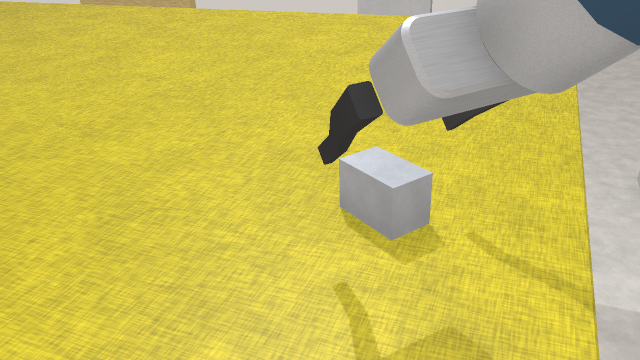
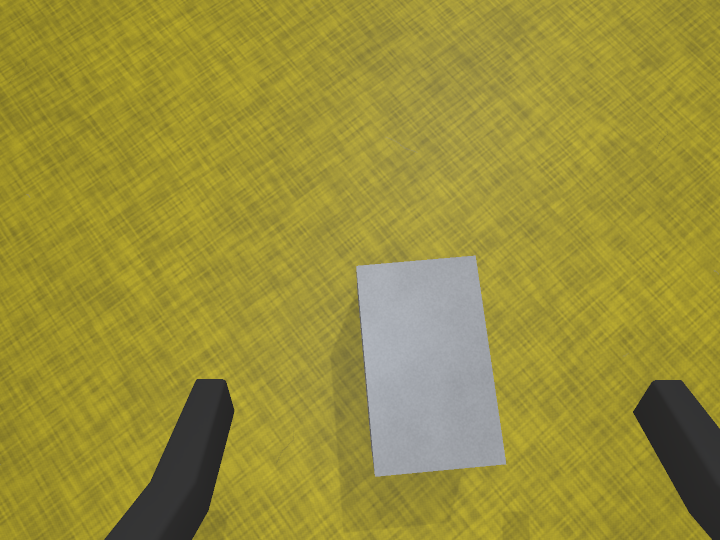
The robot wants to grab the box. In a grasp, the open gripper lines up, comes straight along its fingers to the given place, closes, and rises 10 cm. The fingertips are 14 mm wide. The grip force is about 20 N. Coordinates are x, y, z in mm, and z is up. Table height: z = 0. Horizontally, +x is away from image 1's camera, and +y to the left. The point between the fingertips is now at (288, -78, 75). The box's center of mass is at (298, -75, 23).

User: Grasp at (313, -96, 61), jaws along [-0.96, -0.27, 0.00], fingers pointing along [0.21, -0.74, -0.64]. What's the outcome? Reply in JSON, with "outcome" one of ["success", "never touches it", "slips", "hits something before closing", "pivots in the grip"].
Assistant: {"outcome": "never touches it"}
